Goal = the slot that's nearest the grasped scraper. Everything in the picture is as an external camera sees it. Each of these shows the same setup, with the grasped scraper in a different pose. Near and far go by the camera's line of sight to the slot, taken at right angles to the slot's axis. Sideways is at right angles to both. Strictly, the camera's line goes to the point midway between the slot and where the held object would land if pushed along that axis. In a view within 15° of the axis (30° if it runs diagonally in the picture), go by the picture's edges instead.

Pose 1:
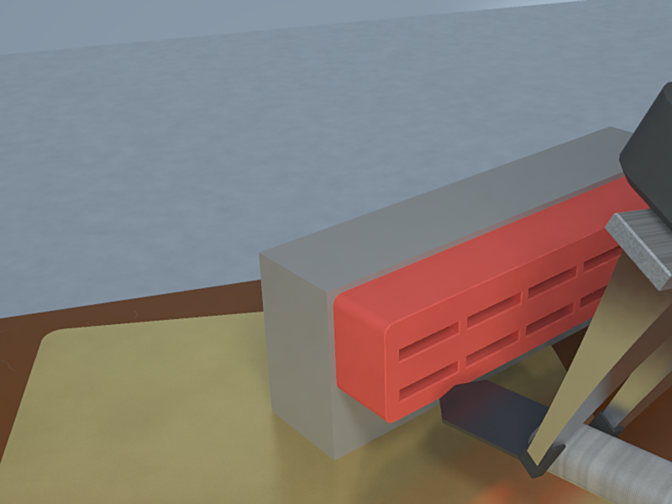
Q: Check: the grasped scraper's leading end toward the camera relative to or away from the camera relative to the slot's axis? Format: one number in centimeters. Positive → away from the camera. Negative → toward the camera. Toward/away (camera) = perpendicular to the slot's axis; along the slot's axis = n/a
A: 0.00
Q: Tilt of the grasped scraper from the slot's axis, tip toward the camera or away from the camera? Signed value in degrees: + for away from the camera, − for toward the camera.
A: -6
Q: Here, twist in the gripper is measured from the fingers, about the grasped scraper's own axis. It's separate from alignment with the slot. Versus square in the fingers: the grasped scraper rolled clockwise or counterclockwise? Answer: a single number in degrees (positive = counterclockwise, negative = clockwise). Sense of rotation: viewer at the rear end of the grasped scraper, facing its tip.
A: 15

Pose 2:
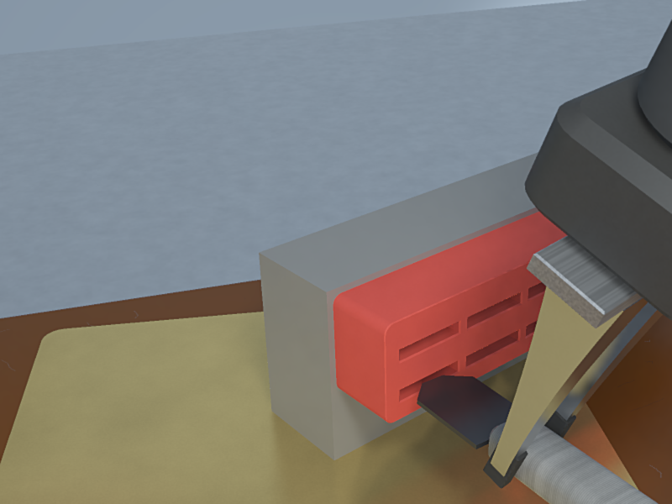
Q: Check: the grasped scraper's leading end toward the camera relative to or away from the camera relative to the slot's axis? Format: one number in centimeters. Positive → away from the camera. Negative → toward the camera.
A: -0.27
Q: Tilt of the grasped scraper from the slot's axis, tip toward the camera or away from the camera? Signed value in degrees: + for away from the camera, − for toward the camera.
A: 3
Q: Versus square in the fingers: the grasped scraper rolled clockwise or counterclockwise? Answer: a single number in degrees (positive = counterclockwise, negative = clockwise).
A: -4

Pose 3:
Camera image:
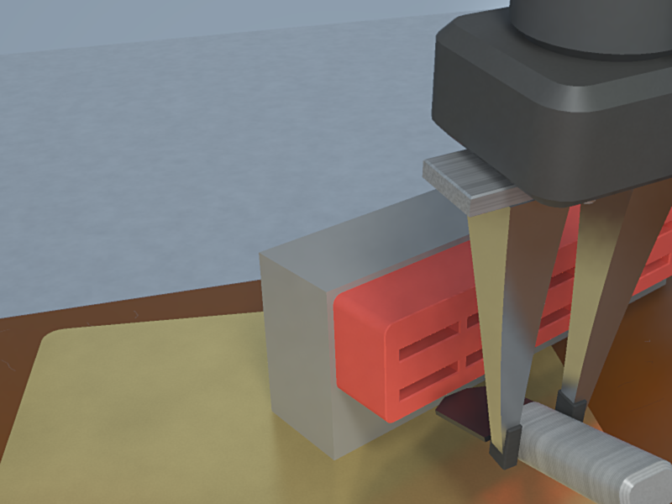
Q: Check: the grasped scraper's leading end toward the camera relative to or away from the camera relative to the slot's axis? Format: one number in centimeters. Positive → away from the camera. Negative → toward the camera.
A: 0.20
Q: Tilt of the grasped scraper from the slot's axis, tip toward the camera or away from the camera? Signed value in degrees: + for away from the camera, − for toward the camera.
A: 20
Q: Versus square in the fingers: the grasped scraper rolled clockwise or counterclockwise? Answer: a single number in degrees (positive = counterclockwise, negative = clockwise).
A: 2

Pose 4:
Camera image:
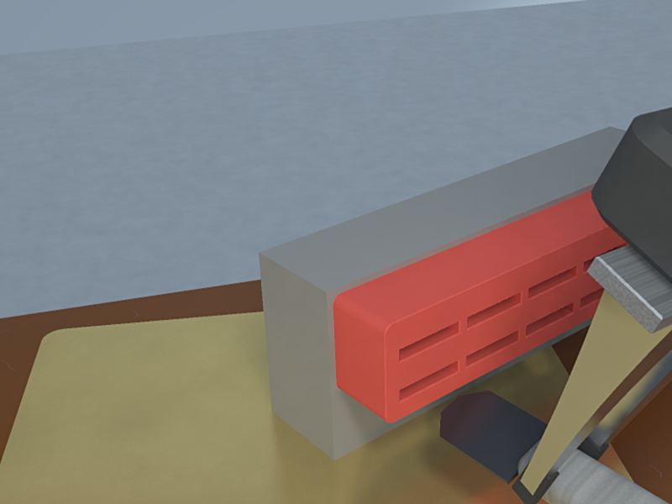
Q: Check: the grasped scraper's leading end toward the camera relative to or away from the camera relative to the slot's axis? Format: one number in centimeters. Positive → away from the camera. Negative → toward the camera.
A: 0.36
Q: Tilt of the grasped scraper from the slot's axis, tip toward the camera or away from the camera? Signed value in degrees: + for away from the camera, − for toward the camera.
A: -2
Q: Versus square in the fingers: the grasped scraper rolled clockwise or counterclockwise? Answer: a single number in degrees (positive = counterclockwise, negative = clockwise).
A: 22

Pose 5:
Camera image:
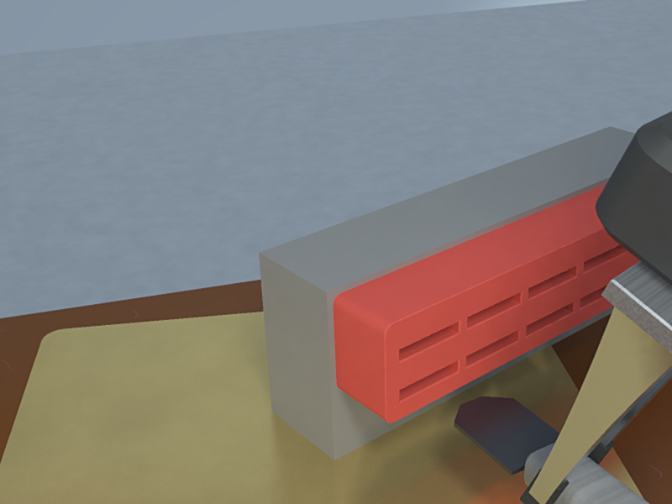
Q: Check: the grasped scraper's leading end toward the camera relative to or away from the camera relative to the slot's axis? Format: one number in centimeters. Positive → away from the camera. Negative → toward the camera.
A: 0.59
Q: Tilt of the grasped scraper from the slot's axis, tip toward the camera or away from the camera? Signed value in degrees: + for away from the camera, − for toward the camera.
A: 6
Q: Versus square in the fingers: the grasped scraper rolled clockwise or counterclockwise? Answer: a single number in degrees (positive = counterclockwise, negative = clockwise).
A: 0
